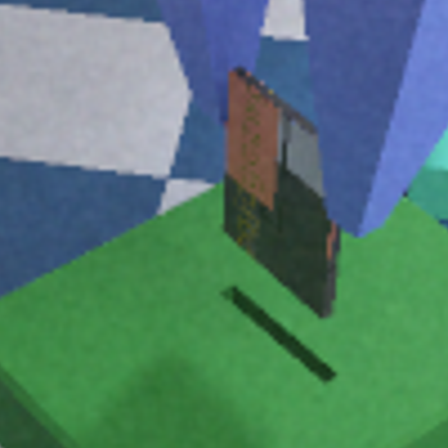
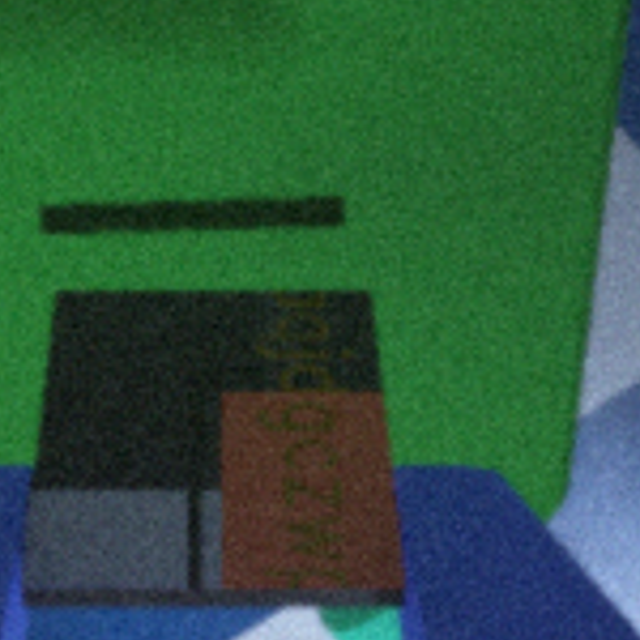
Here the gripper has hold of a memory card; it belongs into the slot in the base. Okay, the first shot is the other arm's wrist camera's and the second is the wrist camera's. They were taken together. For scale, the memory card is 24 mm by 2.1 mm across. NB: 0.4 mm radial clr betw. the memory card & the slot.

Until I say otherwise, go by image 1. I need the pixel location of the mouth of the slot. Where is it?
(278, 332)

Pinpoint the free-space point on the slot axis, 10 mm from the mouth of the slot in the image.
(281, 286)

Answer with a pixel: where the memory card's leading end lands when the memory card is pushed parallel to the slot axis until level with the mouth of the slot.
(273, 325)

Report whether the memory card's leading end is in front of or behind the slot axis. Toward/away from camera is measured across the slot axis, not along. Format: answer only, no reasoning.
Behind

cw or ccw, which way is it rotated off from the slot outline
cw

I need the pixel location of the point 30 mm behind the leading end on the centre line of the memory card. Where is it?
(287, 120)

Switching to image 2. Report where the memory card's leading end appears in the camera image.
(213, 300)

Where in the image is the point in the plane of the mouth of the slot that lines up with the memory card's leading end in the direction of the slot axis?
(213, 219)

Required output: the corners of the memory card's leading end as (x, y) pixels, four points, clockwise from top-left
(55, 289), (371, 289), (369, 311), (56, 311)

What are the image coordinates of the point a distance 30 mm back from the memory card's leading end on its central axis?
(213, 575)

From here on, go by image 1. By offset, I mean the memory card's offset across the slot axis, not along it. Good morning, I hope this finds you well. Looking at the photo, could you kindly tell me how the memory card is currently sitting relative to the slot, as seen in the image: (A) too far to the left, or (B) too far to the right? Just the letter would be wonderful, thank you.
A

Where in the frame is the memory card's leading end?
(276, 273)

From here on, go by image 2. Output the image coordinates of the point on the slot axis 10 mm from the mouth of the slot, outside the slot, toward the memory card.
(191, 286)

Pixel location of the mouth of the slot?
(192, 215)
